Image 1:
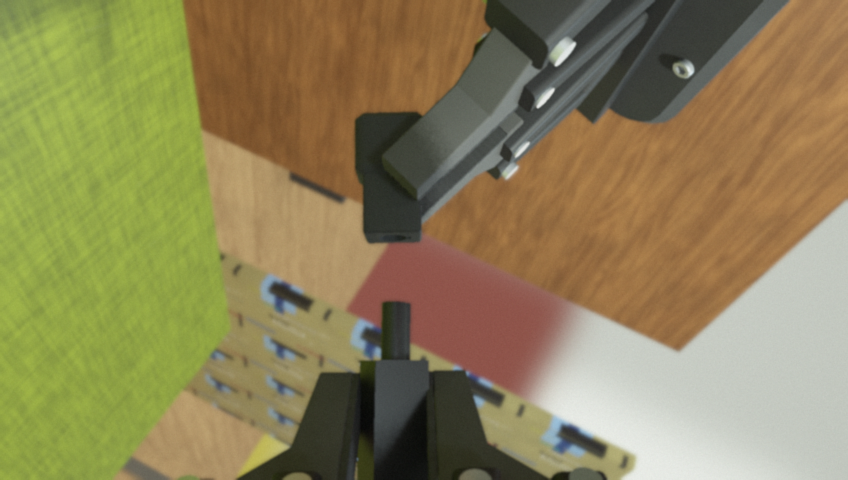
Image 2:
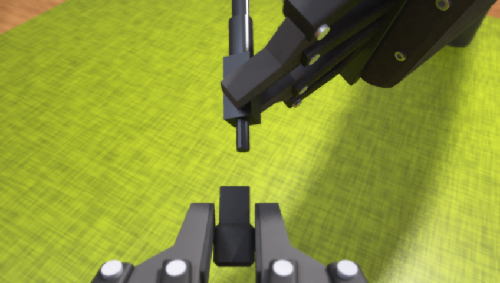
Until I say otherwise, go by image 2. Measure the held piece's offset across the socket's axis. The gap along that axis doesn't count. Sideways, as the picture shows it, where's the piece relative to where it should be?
Too far right
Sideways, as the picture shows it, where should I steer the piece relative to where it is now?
Further left
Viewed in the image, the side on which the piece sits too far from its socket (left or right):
Right
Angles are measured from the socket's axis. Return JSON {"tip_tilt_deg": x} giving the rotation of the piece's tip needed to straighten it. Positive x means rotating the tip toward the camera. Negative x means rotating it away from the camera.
{"tip_tilt_deg": -2}
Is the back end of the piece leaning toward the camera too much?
No
